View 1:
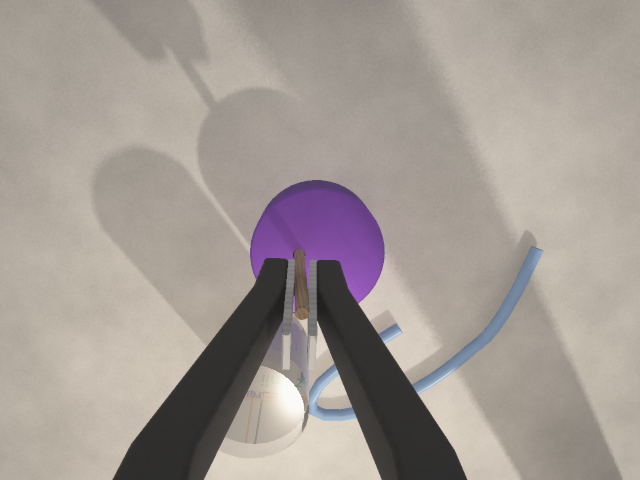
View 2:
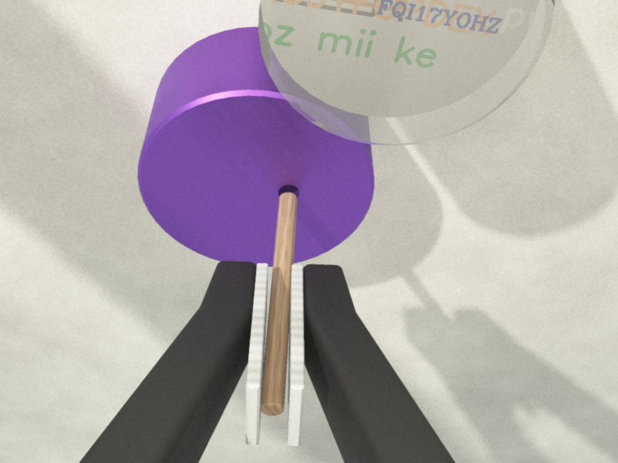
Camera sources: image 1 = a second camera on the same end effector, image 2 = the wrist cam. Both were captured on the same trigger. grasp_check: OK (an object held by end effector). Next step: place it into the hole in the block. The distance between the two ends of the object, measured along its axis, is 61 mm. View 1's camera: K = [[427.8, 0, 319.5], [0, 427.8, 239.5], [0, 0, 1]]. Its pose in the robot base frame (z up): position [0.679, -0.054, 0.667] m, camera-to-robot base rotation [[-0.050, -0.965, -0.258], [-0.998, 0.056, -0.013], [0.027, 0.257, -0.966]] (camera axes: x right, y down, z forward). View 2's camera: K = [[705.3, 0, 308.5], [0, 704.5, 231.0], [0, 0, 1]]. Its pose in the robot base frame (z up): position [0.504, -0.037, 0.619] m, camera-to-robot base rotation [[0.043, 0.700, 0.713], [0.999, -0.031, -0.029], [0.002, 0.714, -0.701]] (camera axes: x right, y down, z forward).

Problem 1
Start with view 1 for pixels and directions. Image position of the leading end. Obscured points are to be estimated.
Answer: [299, 253]
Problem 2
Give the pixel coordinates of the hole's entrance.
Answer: [299, 254]
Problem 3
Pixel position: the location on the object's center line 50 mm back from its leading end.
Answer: [301, 299]
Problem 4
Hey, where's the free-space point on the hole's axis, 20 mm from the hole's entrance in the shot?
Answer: [298, 269]
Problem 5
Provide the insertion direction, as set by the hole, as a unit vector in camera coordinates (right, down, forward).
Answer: [-0.03, -0.26, 0.97]
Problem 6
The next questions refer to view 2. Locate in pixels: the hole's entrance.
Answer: [288, 192]
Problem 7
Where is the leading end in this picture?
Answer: [288, 198]
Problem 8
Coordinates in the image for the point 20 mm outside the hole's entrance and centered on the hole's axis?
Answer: [287, 250]
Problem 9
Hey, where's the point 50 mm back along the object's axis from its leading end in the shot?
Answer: [275, 362]
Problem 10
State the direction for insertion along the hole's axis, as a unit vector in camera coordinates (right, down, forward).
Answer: [0.00, -0.71, 0.70]
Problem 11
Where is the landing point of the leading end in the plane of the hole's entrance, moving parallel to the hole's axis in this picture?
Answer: [288, 195]
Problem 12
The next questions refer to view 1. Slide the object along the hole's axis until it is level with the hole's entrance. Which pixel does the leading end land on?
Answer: [299, 253]
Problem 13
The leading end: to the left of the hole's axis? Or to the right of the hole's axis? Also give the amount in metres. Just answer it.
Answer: 0.0000 m
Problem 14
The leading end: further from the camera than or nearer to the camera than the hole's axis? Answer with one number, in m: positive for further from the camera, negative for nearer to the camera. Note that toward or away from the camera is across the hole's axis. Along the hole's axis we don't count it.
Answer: -0.0008
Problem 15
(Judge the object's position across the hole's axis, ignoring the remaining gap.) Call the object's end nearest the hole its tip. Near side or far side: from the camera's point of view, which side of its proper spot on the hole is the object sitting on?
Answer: Near side
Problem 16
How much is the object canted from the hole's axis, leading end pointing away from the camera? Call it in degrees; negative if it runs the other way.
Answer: 0
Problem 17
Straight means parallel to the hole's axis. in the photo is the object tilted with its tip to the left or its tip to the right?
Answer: left
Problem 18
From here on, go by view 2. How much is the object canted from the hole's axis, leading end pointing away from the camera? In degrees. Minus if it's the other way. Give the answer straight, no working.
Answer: 0
